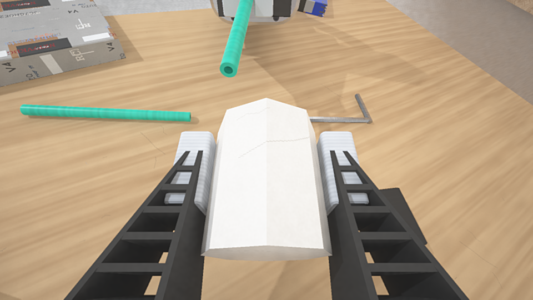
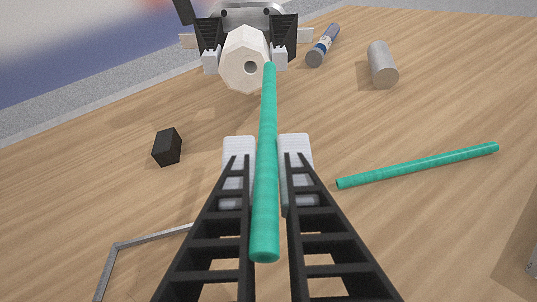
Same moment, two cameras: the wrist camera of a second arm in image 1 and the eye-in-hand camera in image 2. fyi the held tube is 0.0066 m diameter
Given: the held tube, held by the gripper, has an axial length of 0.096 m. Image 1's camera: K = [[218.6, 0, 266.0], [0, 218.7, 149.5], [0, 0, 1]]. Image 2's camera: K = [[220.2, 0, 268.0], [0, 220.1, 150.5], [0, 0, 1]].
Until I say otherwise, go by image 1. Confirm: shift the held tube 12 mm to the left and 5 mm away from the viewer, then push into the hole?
No. That move goes the wrong way. Swing the held tube's tail end 4 degrees to the left, pivoting on its leading end. Move the held tube 12 mm to the right and 5 mm away from the viewer. Then slide it straight in.
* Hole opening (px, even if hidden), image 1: [256, 124]
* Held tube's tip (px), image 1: [228, 70]
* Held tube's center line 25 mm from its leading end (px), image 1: [237, 34]
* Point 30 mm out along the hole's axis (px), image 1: [258, 69]
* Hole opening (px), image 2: [250, 67]
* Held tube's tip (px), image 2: [269, 67]
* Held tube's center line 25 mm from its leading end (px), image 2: [269, 91]
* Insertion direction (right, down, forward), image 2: [-0.05, -0.66, 0.75]
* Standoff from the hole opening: 20 mm
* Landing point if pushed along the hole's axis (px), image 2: [267, 54]
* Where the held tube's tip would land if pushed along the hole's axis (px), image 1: [222, 110]
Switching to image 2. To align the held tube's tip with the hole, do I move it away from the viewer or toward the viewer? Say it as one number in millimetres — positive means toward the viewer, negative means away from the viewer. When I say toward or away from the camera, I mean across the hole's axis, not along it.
-7
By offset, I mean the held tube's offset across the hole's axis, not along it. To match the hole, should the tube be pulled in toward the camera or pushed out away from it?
Pushed out
